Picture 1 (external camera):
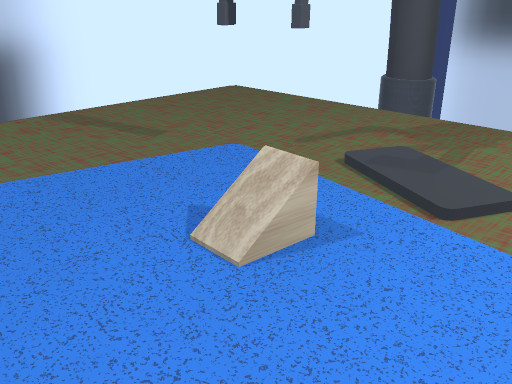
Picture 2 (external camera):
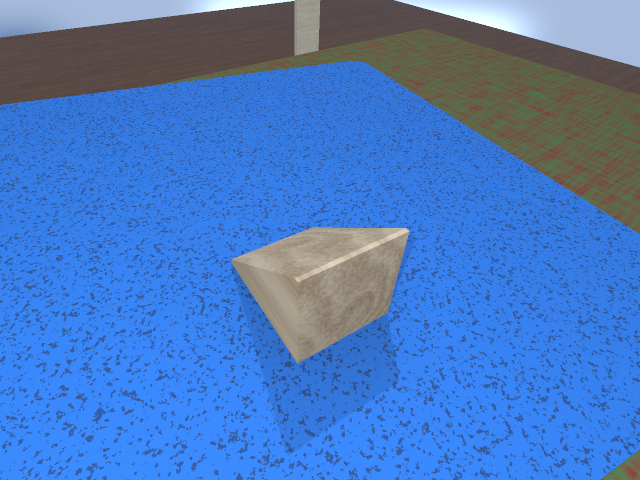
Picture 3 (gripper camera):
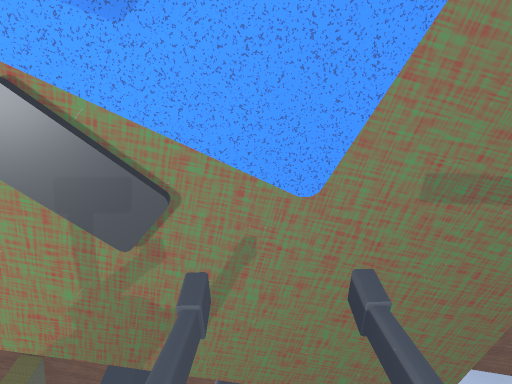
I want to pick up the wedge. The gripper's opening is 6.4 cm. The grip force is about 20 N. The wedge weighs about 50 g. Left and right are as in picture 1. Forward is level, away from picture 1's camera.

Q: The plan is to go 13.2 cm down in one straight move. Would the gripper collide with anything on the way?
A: Yes.
